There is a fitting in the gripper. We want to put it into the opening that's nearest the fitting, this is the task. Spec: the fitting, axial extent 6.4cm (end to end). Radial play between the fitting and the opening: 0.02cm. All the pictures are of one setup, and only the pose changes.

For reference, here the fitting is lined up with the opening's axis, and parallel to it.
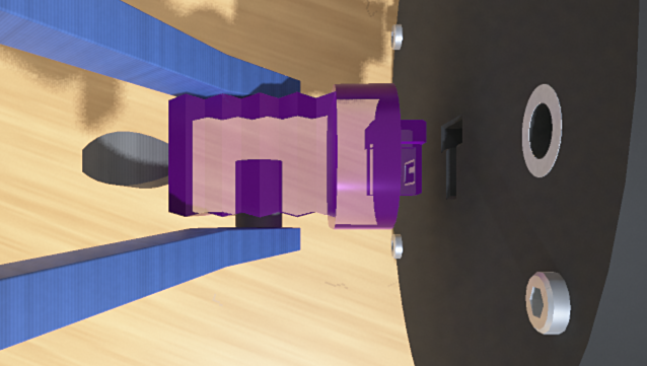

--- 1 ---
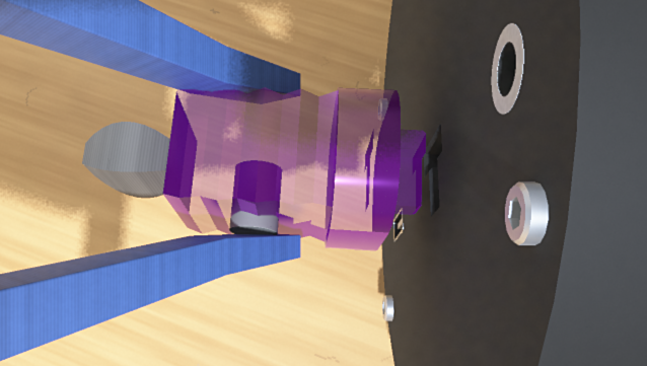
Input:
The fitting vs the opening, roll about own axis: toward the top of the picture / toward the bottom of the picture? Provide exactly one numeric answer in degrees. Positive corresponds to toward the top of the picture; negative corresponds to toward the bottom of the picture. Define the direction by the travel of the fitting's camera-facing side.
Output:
0
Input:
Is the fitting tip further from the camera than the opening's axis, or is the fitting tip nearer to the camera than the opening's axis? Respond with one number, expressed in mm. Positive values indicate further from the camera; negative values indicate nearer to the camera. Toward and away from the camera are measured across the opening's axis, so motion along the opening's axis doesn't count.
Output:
-1.9
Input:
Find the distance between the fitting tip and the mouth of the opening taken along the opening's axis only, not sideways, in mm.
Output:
3.1 mm

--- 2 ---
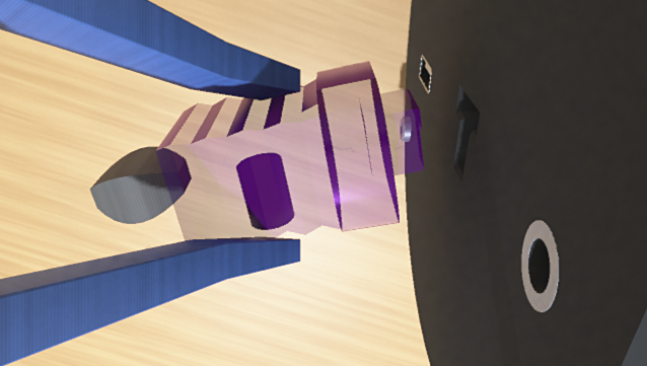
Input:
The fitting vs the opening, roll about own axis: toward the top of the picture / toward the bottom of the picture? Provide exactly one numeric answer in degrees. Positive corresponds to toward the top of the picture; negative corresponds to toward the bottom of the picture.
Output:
3
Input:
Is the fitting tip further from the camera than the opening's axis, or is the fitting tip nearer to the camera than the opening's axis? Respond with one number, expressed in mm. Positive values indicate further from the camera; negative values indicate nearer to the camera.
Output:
1.4
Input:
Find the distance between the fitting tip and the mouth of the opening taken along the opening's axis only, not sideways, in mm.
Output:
7.6 mm

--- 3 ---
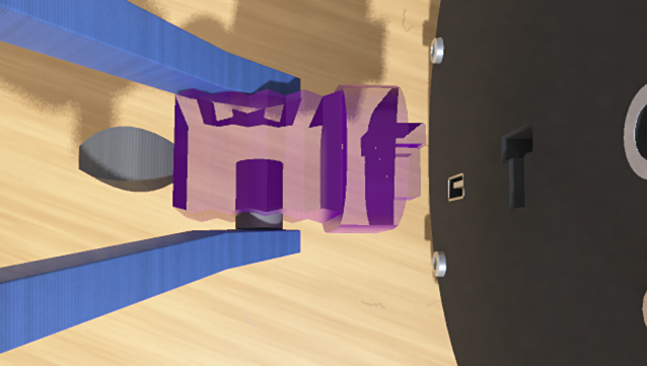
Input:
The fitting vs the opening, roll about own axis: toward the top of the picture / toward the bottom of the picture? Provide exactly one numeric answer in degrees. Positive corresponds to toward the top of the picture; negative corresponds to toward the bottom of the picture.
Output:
3
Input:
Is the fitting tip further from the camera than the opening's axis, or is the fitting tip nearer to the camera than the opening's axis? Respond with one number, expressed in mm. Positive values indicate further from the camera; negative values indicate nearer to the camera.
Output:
5.6
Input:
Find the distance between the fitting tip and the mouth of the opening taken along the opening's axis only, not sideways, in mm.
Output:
16.5 mm

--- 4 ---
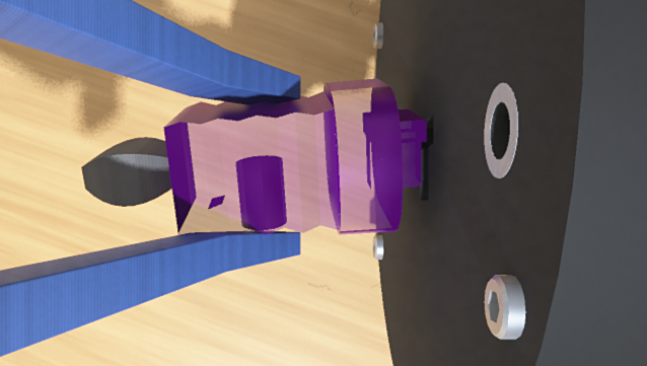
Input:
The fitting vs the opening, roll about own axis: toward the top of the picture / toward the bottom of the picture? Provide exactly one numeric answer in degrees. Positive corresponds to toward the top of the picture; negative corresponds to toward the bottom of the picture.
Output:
-18
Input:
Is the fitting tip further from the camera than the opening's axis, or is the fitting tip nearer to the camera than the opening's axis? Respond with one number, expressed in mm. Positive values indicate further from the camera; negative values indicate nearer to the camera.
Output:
2.3
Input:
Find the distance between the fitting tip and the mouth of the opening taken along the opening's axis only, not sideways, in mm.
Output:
0.6 mm

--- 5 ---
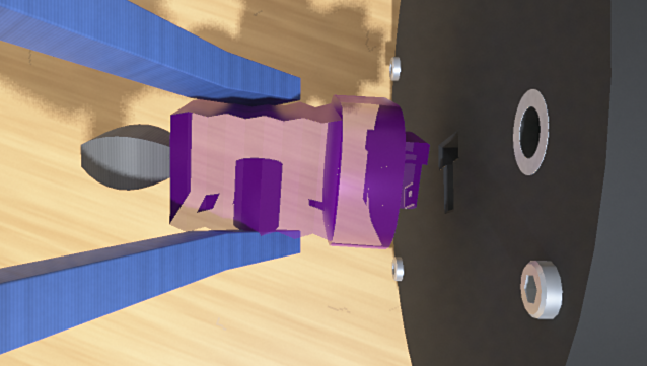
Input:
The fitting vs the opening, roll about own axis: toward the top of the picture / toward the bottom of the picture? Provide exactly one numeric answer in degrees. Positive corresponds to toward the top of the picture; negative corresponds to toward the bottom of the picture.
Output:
-21
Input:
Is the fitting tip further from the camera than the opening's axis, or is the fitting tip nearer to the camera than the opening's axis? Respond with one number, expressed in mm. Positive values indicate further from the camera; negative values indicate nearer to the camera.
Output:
-4.4
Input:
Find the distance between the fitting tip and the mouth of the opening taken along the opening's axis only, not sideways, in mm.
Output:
6.8 mm

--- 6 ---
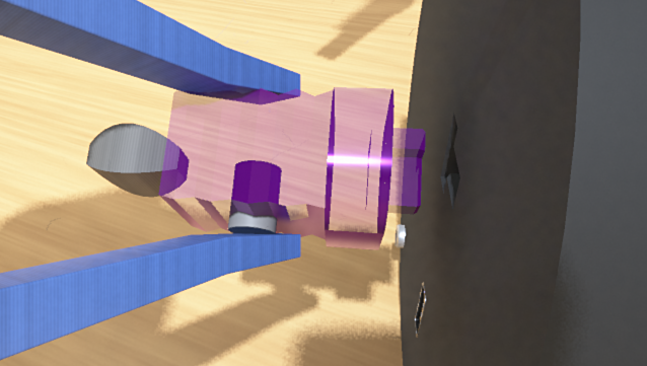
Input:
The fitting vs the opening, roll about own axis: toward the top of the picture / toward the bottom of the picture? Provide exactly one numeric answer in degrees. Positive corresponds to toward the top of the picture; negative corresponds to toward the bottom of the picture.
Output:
-35
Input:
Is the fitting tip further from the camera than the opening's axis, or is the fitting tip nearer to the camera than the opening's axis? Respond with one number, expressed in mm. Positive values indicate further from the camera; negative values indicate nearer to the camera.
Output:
1.1
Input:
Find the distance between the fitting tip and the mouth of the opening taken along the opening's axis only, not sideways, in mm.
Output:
5.3 mm

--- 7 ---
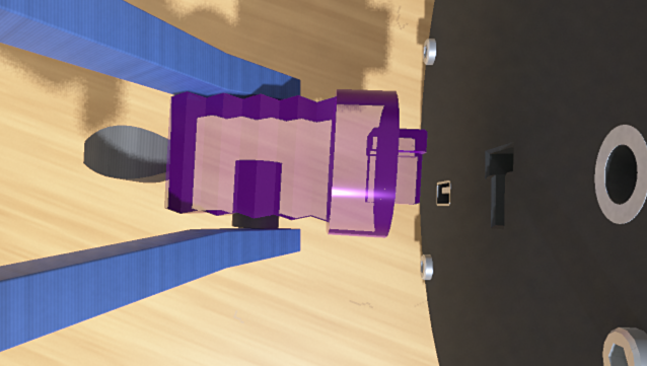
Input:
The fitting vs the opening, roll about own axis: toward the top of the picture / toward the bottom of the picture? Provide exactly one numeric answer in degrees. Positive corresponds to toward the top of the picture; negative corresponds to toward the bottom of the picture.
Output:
0
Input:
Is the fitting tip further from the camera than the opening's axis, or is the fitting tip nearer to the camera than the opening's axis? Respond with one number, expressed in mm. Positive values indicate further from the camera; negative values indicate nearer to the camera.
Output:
3.3
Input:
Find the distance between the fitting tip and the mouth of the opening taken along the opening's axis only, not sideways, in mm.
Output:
13.2 mm
